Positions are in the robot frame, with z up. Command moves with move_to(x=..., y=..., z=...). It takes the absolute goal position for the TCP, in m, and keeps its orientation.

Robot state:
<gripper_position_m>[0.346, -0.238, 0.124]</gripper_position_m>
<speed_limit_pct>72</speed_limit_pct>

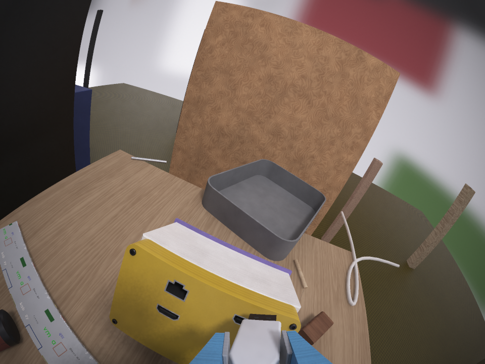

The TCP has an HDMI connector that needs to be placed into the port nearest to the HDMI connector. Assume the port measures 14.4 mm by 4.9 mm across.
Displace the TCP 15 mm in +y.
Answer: move_to(x=0.346, y=-0.223, z=0.124)
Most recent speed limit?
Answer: 72%
